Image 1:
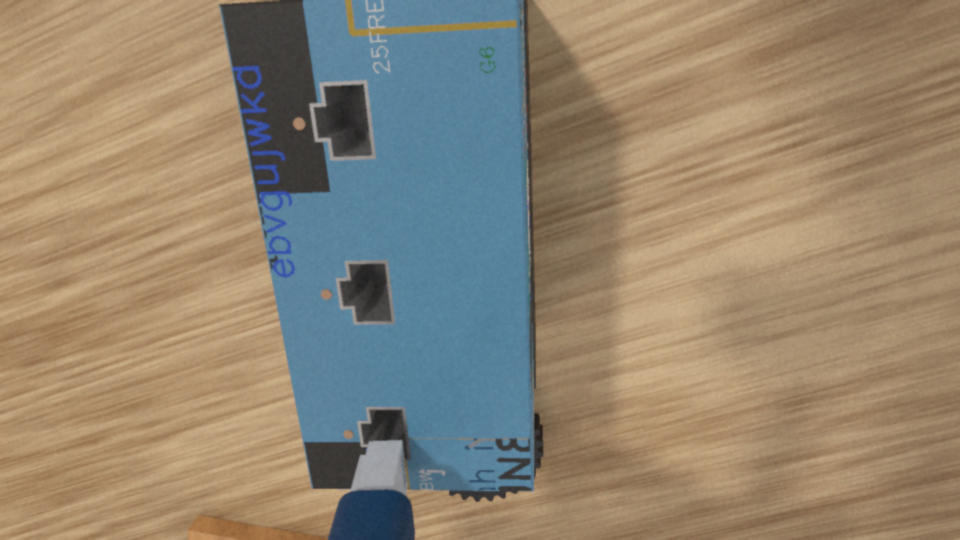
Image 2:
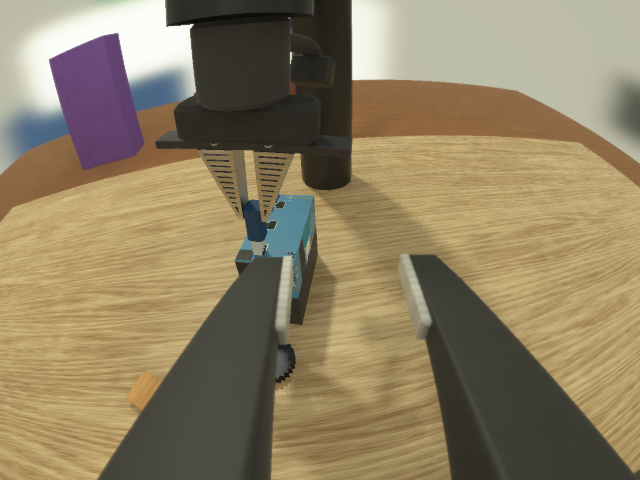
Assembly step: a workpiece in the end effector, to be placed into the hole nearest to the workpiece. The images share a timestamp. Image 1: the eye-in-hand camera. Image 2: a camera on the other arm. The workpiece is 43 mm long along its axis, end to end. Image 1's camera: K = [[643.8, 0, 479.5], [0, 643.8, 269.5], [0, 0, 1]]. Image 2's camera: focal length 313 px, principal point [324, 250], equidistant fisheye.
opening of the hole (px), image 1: [388, 433]
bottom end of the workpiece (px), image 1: [388, 463]
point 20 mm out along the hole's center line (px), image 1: [365, 503]
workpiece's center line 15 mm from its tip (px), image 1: [377, 518]
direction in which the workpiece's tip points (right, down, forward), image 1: [0.01, -0.39, 0.92]
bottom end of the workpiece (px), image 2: [259, 250]
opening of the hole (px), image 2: [261, 249]
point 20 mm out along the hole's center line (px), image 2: [257, 229]
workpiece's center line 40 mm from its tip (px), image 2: [254, 208]
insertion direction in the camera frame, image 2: [0.03, 0.74, 0.67]
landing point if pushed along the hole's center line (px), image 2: [260, 253]
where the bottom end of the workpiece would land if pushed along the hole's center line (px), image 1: [392, 453]

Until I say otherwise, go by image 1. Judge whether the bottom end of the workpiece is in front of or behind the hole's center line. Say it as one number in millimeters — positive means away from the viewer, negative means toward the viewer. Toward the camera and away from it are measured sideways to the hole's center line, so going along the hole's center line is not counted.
+4.5

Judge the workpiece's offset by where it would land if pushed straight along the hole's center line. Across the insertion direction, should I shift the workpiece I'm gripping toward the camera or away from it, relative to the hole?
I should shift it toward the camera.

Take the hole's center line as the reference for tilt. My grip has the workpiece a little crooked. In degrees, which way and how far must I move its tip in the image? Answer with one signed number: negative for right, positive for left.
-4.1°

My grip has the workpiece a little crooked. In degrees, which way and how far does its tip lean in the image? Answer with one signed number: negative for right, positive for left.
4.1°

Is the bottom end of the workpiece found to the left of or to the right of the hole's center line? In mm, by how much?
right, 1.9 mm

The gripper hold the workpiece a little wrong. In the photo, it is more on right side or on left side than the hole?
Right side
